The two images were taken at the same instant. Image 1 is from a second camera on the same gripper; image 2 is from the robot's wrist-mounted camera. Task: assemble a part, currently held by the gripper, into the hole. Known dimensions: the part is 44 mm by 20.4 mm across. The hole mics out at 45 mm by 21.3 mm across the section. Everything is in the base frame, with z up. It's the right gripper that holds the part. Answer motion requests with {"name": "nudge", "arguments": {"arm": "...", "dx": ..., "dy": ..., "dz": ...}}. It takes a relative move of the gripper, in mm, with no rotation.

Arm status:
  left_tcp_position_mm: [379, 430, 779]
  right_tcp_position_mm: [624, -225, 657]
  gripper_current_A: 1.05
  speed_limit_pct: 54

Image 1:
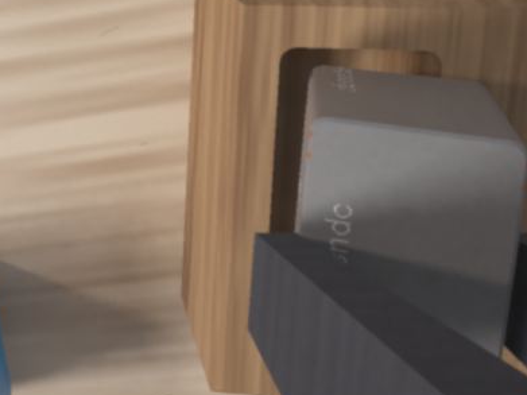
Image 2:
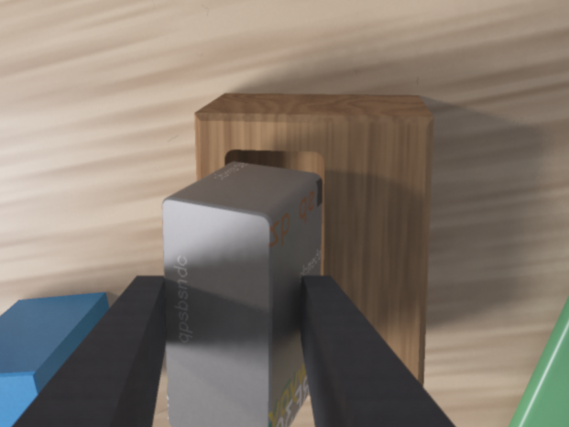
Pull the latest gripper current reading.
1.05 A
